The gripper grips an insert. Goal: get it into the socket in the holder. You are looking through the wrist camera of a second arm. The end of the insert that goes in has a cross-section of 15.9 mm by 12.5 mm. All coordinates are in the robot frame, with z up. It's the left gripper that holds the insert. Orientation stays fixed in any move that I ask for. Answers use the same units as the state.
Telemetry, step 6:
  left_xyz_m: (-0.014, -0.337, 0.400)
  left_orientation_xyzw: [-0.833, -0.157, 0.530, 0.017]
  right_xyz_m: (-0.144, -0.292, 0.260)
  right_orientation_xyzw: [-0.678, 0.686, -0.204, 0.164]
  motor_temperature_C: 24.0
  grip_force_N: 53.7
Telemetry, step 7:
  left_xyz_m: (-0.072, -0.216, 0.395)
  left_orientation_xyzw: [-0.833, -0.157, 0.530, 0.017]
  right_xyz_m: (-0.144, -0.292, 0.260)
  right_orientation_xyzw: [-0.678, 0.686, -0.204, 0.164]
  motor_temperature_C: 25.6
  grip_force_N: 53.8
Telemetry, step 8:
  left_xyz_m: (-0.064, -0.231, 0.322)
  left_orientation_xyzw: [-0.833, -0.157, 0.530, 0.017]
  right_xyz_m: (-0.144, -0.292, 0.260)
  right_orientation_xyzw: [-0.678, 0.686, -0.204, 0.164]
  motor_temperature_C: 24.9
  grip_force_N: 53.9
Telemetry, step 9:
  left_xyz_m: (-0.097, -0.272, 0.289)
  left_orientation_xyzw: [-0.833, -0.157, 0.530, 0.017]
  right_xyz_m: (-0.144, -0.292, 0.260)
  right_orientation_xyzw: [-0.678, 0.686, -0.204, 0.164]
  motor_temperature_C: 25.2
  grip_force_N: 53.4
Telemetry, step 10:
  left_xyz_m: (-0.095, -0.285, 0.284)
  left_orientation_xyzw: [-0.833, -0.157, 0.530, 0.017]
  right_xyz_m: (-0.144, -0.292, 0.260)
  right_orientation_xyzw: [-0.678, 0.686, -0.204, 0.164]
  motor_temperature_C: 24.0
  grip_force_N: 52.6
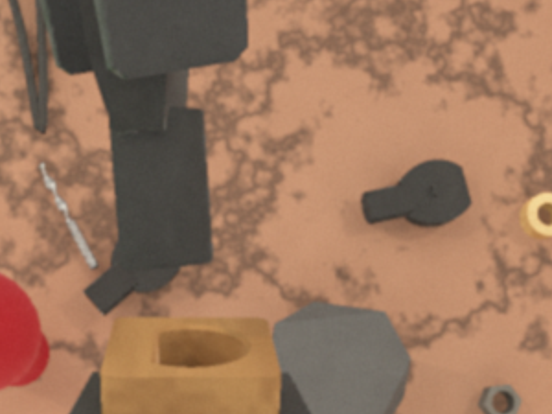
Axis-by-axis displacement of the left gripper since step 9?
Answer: (0.002, -0.013, -0.005)
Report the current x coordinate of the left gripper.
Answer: -0.095
